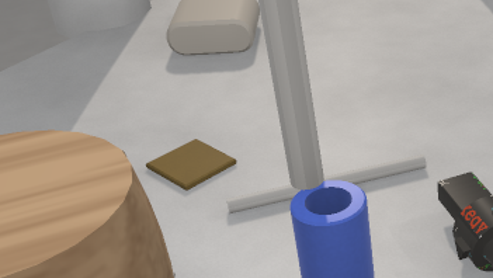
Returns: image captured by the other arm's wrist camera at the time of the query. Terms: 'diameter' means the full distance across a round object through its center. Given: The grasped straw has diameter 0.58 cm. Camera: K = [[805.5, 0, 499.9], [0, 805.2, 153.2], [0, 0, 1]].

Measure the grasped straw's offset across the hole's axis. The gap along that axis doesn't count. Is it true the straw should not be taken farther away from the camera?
Yes

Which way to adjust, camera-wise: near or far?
Near.

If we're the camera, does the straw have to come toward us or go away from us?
toward us

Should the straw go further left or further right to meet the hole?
right

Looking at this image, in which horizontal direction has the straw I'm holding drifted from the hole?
To the left.
